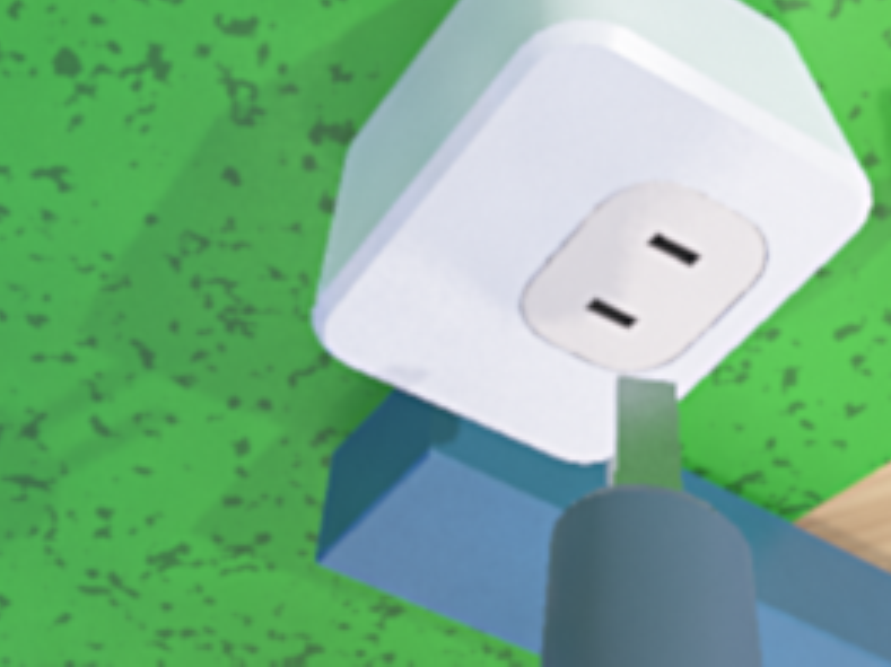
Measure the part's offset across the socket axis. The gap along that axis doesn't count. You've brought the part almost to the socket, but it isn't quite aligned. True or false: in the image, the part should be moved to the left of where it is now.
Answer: False
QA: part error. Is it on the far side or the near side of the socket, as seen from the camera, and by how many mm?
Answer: Far side, 1.2 mm
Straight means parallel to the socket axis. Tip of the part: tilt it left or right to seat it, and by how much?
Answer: Left by 8°
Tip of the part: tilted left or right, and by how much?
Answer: Right by 8°
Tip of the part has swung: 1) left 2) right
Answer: 2
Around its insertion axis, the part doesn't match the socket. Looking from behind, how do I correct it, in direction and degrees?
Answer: Clockwise by 34°
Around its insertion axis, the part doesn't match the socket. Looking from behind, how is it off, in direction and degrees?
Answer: Counter-clockwise by 34°
